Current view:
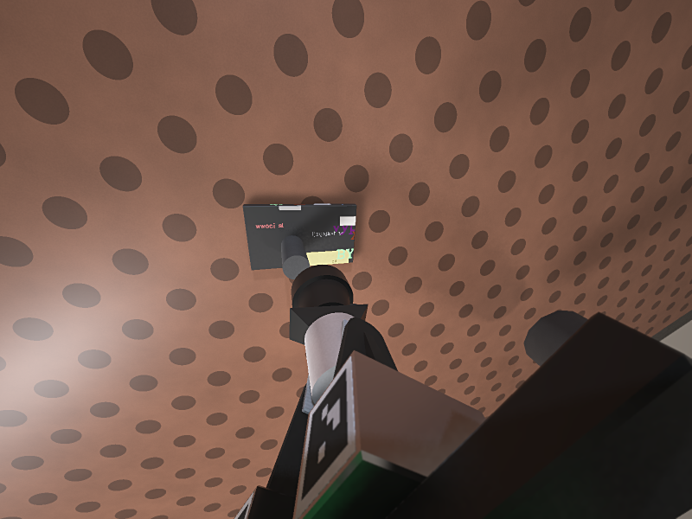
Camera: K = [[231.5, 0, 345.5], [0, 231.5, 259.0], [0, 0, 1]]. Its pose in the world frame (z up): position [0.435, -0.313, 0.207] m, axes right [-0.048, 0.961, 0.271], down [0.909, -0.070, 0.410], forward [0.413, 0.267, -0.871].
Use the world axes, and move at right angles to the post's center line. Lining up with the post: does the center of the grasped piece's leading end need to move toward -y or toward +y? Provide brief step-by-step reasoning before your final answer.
Move to the right ≈ -10.6 mm, along [-0.20, 0.98, 0.00]
Move further from the camera ≈ 8.0 mm, along [0.98, 0.20, 0.00]
y: -10.6 × 0.98 + 8.0 × 0.2 = -8.8 mm
So: -y
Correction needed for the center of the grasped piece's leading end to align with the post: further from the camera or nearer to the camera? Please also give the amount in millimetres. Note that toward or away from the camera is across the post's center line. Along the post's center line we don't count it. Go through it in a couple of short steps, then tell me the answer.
Leading end at (320, 289), post at (296, 267)
Gap along the axis ≈ 48.5 mm
Pushed straight on, it lands at (308, 254)
Its miss has a component of 9.9 px nearer to the camera
Scale that way ≈ 1.25 px/mm
Offset = 9.9 / 1.25 = 7.9 mm
So: 7.9 mm further
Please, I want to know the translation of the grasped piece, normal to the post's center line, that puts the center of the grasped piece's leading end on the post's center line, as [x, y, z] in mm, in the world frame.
[9.9, -8.8, 0.0]
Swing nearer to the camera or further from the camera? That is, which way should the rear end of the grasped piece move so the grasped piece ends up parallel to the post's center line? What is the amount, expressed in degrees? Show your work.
If it were straight, the grasped piece would be seen about 33° from end-on
It's seen about 33° from end-on
Its rear end leans 33 - 33 = 0°
So: 0°
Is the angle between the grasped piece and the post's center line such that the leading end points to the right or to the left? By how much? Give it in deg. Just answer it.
1° right
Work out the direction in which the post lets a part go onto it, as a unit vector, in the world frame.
[0.00, 0.00, -1.00]
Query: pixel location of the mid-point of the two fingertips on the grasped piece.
(342, 353)
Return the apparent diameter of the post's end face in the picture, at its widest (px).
28
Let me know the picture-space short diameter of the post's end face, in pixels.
24
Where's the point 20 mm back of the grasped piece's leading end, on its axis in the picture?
(326, 312)
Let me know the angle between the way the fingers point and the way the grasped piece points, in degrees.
16
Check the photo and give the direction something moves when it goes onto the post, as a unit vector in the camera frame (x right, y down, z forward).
[-0.27, -0.41, 0.87]
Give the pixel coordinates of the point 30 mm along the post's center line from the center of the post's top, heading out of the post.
(300, 289)
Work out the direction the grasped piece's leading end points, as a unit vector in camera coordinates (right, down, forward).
[-0.25, -0.41, 0.88]
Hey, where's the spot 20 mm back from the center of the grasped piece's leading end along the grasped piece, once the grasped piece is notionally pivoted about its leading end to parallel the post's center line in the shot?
(327, 312)
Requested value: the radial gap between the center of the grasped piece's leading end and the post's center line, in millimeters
13.2
